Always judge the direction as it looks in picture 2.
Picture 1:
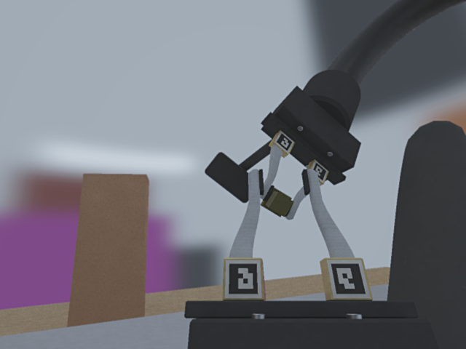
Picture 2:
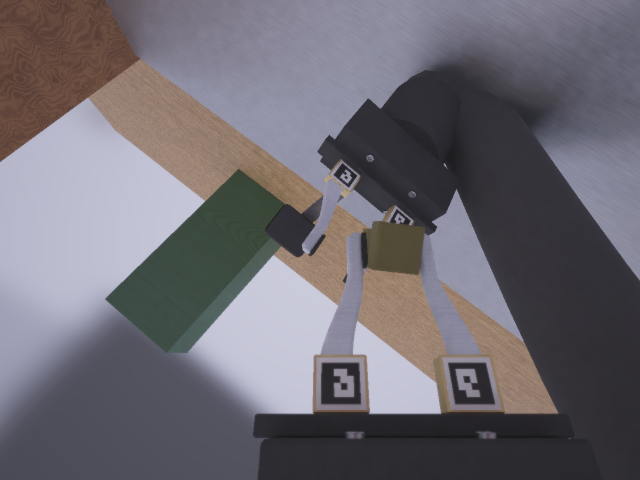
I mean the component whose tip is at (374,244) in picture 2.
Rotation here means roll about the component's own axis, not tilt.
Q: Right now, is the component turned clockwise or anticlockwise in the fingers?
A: clockwise

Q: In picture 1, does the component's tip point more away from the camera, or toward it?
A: toward

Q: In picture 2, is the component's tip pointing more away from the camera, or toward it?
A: away
